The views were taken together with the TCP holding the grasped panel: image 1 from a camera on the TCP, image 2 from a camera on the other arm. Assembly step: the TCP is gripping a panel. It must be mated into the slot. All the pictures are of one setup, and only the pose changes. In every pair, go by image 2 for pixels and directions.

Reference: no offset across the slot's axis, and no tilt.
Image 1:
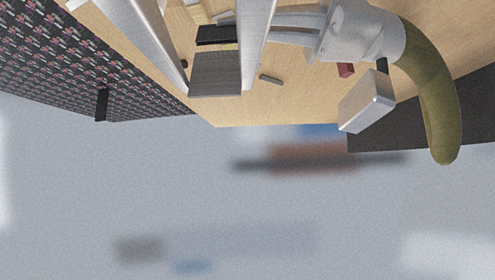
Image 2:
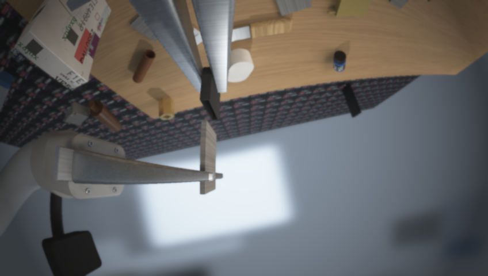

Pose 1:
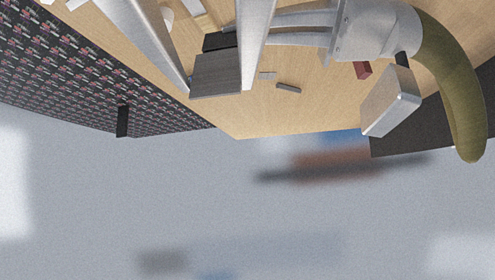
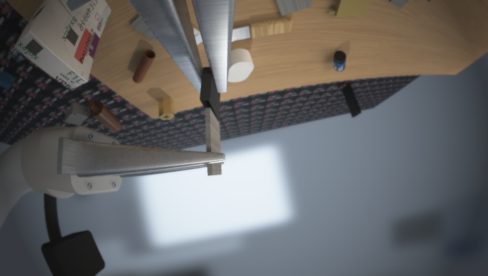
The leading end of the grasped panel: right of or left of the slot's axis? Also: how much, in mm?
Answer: 1.9 mm right
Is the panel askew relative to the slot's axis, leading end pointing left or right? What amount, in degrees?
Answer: 3.7° left
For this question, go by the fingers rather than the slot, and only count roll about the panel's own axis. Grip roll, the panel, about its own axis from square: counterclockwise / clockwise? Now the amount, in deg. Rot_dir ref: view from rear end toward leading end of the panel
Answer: 9.0° counterclockwise
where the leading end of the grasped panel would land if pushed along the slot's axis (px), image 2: [213, 114]
